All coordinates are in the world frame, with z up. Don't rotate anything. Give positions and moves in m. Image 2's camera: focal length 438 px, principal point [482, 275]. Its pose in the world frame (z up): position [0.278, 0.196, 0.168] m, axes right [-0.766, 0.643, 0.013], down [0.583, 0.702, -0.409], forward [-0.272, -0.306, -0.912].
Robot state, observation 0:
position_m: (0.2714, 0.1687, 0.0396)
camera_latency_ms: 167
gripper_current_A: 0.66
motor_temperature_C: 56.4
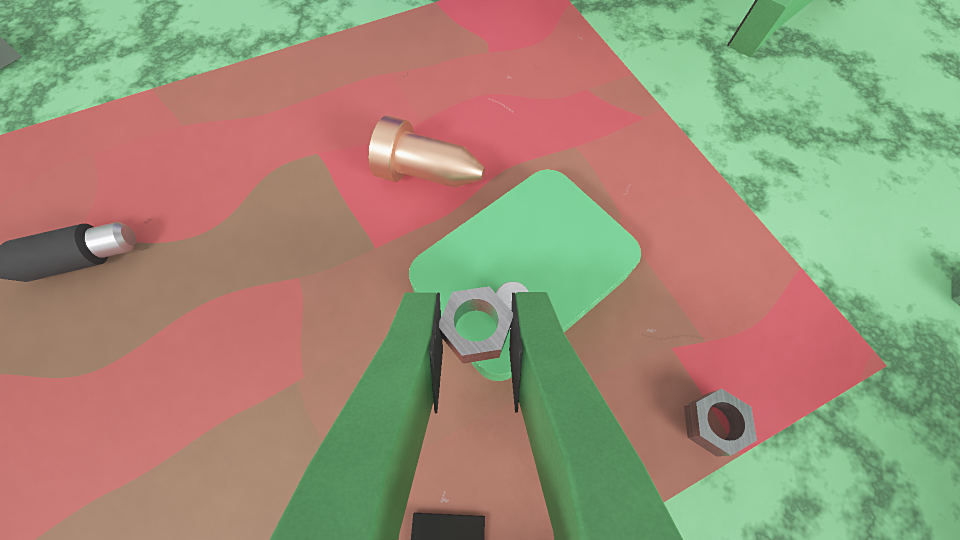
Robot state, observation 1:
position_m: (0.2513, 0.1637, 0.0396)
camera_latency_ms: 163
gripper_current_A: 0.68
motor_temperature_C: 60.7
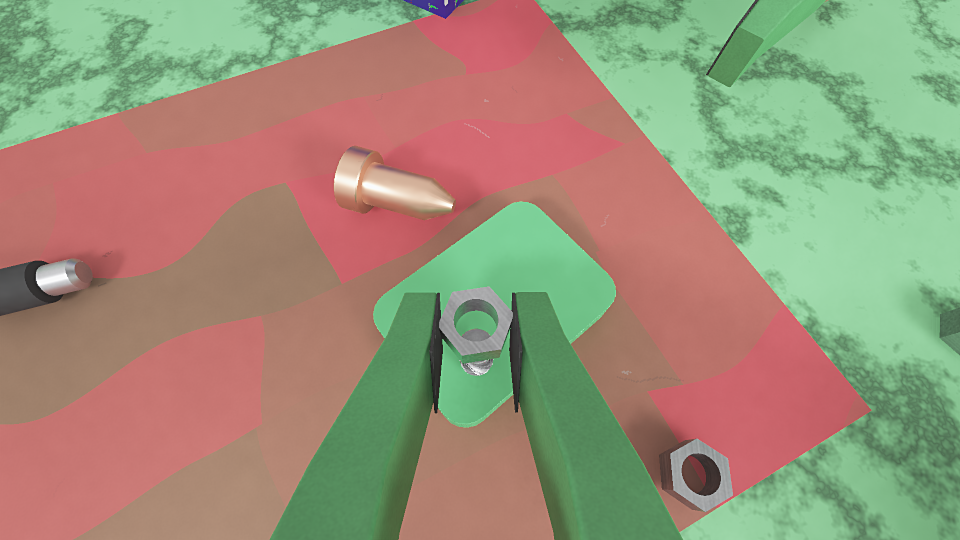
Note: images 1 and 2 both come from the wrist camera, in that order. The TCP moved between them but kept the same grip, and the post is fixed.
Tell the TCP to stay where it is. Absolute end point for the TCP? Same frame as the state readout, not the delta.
(0.2513, 0.1637, 0.0396)
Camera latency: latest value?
163 ms
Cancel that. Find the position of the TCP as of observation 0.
(0.2714, 0.1687, 0.0396)
